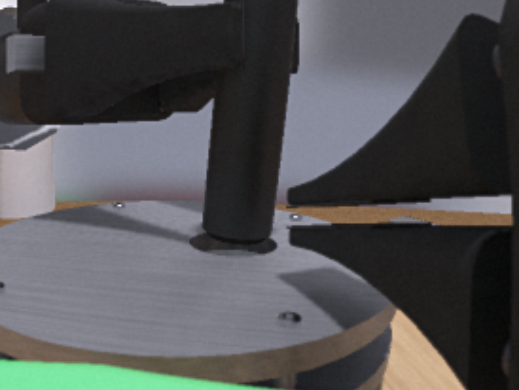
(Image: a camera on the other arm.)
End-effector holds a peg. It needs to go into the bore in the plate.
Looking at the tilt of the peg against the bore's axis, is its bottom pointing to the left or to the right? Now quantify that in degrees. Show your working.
Bottom at [236, 236]
50 mm back along its center line: [255, 53]
If it were straight, that would be at [244, 52]
The difference has a component of 10.9 px to the right
At about 3.84 px/mm, that's 10.9 / 3.84 = 2.8 mm
Its top leans asin(2.8 / 50) = 3° that way, so its bottom points to the left
Final answer: 3° left
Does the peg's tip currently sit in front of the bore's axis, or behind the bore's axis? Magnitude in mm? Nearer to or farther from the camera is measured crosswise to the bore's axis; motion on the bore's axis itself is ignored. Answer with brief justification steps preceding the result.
Bottom at [236, 236], bore at [233, 242]
Gap along the axis ≈ 1.1 mm
Pushed straight in, it lands at [236, 240]
Its miss has a component of 2.4 px away from the viewer
Scale that way ≈ 1.04 px/mm
Offset = 2.4 / 1.04 = 2.3 mm
Final answer: 2.3 mm behind
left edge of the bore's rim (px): [189, 240]
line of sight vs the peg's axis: 75°
